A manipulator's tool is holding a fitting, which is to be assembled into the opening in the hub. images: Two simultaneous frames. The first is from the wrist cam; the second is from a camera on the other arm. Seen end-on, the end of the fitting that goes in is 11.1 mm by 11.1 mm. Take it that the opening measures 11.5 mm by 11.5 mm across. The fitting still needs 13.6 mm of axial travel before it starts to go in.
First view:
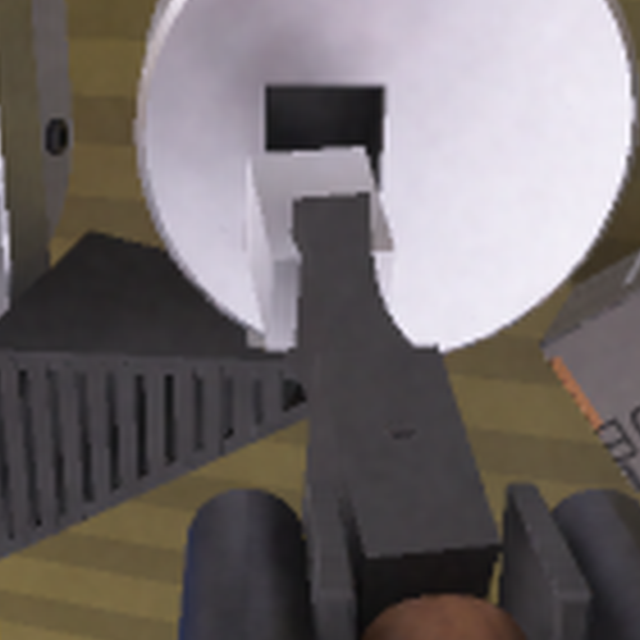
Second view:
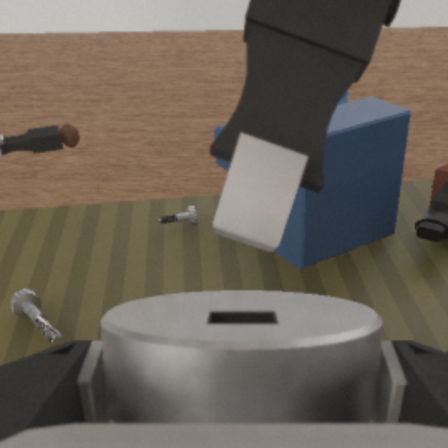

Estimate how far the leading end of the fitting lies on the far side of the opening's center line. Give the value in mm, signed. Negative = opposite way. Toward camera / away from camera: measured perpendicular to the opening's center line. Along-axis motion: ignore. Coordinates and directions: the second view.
-3

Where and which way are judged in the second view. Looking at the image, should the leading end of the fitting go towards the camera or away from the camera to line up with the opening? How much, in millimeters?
Away, 3 mm

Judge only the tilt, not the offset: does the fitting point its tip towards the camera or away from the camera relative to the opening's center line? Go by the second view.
Towards

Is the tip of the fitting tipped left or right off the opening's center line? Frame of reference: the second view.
Left
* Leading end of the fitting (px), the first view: (302, 195)
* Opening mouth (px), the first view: (324, 144)
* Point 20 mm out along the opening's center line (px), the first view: (333, 219)
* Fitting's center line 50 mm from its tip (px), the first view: (414, 619)
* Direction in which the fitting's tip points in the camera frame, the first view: [-0.15, -0.79, 0.59]
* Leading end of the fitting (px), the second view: (243, 240)
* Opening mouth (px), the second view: (242, 317)
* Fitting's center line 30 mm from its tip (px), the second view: (301, 58)
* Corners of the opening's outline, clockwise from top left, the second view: (211, 311), (273, 311), (276, 324), (208, 324)
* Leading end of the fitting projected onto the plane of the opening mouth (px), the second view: (243, 320)
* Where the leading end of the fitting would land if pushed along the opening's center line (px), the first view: (298, 146)

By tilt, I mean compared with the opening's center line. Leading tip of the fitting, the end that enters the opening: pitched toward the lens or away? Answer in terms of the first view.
Toward the lens
